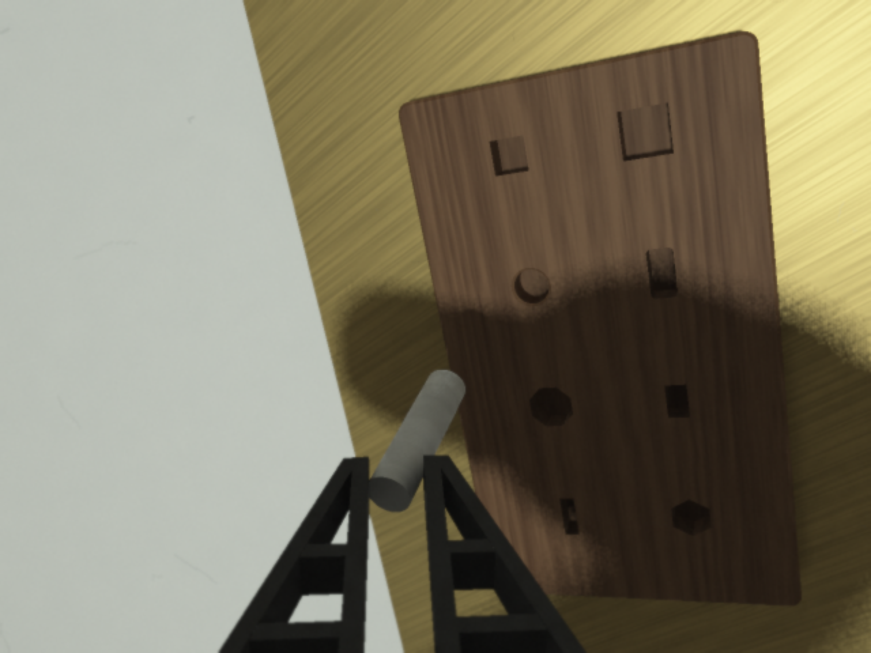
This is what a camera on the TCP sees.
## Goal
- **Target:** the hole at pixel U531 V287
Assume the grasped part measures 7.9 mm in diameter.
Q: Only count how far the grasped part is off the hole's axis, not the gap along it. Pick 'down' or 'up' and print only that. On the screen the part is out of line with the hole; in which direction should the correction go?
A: up
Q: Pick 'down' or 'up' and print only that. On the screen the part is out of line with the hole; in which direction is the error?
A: down
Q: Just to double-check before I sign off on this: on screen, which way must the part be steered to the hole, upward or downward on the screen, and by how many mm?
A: Upward, 10.5 mm
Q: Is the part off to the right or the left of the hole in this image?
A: The left
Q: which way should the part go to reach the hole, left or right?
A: right
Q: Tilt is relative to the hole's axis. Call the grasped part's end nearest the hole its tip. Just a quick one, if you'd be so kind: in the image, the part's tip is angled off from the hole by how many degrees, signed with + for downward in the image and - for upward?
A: -13°
